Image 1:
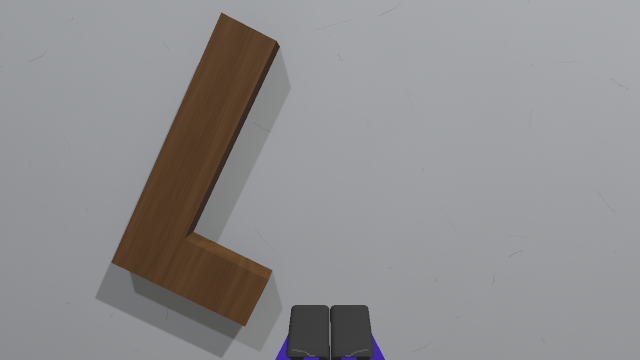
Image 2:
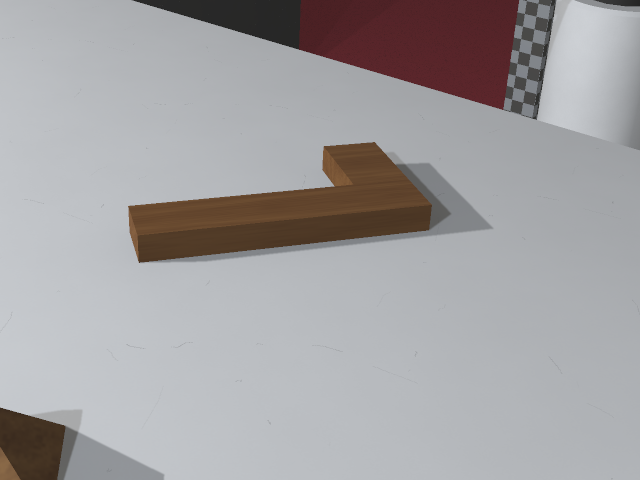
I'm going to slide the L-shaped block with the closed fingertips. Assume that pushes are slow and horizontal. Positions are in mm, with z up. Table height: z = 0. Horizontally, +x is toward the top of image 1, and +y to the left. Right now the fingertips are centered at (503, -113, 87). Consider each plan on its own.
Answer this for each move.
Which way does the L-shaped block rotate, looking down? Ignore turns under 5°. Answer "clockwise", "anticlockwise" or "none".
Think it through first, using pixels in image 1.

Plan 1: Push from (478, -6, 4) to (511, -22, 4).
Center of mass: (201, 188)
Path: (110, 288) to (139, 224)
Looking along the push, its line passes 20 mm left of the center of mass.
Pushing on the left turns it clockwise.
Answer: clockwise

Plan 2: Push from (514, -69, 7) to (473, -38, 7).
Center of mass: (201, 188)
Path: (234, 219) to (172, 301)
Looking along the push, its line passes 21 mm left of the center of mass.
Pushing on the left turns it clockwise.
Answer: clockwise

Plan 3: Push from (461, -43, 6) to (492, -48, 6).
Center of mass: (201, 188)
Path: (185, 325) to (193, 262)
The line of the push goes through the center of mass.
That leaves almost no lever to turn it.
Answer: none
